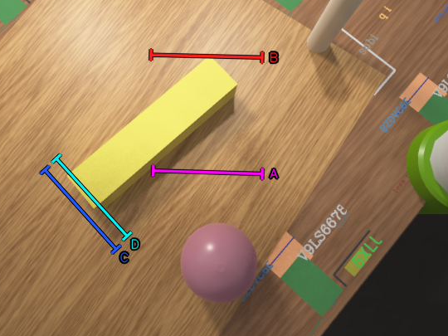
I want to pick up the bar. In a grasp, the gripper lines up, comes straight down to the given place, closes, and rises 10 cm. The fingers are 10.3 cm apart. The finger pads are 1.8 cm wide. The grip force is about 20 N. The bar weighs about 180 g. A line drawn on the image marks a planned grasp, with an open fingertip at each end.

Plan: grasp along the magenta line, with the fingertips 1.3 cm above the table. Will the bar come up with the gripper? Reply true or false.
false
